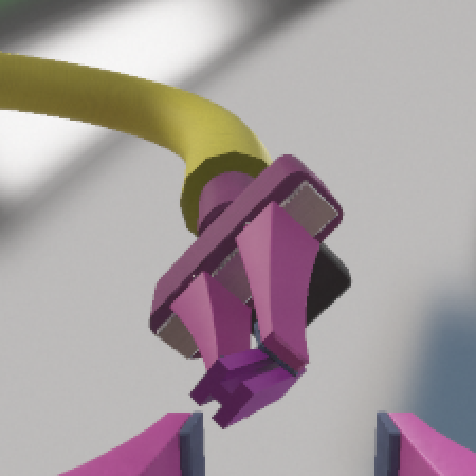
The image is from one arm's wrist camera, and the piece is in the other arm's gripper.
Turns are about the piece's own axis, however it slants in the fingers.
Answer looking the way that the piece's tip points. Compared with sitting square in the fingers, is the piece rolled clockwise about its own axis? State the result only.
yes
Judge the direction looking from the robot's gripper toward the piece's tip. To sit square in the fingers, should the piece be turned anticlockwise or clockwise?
anticlockwise
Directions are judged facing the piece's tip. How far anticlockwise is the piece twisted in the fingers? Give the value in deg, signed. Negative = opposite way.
6
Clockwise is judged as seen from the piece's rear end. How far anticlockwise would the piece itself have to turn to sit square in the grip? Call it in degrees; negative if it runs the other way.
6
